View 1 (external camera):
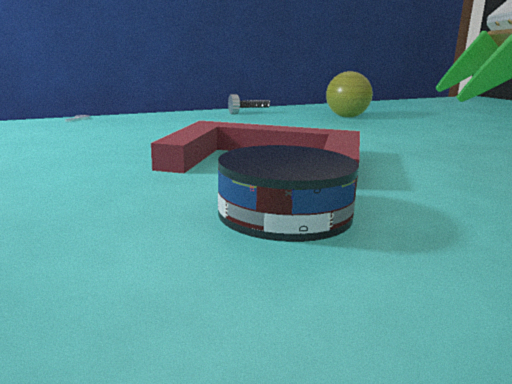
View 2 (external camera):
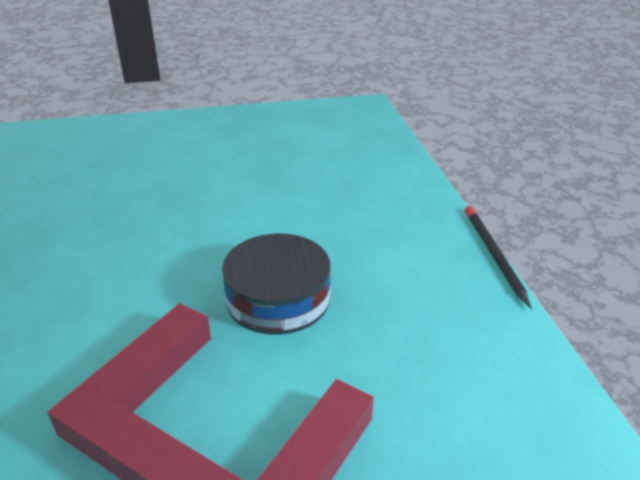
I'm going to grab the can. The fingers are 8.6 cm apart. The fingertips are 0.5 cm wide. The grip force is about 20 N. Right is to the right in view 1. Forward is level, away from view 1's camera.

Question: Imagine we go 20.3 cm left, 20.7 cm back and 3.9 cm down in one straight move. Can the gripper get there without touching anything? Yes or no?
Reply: No
